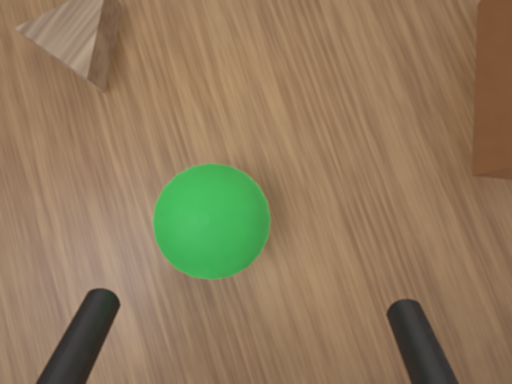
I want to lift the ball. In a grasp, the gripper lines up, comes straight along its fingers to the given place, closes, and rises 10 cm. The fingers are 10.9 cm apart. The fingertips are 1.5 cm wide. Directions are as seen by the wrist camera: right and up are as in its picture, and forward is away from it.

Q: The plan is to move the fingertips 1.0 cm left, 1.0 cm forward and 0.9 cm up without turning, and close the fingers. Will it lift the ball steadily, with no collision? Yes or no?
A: No

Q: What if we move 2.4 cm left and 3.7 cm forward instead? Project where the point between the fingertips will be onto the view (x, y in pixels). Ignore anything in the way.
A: (209, 278)

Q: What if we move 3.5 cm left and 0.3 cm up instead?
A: (168, 297)
